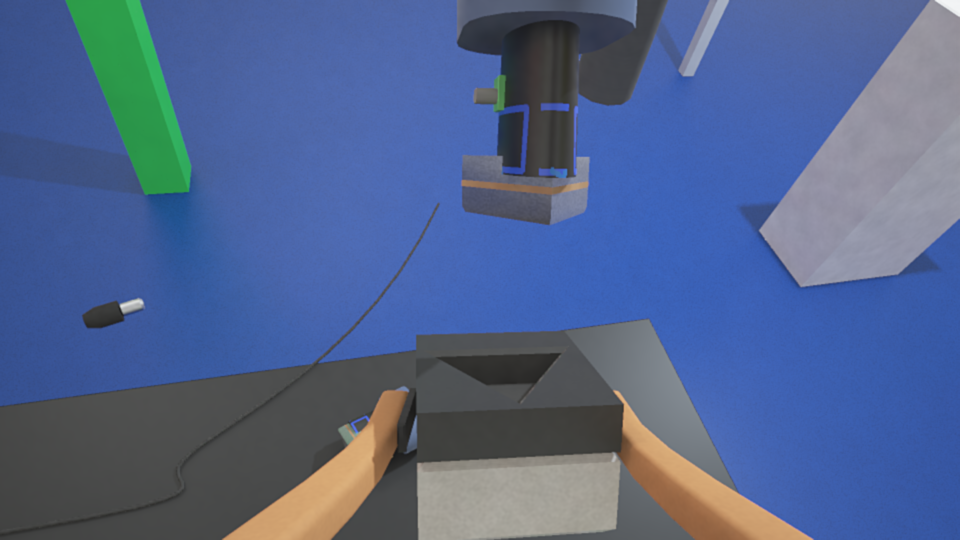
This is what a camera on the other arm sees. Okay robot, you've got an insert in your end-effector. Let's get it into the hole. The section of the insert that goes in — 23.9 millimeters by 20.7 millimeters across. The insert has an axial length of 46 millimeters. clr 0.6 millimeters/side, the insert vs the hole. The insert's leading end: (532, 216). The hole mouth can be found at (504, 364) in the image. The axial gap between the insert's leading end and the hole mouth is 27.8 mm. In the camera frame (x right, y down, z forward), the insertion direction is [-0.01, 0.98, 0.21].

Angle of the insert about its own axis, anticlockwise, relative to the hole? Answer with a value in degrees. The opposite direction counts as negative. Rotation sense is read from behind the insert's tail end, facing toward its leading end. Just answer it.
0.0
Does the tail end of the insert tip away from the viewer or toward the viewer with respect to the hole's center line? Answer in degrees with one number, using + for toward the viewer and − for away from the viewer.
-0.5
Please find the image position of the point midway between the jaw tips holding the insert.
(535, 24)
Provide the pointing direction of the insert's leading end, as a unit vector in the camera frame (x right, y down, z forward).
[-0.02, 0.98, 0.20]
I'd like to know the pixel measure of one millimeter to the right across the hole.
5.4
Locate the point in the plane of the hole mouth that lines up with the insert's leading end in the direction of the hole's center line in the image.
(528, 364)
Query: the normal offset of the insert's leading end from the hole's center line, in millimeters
4.5 mm
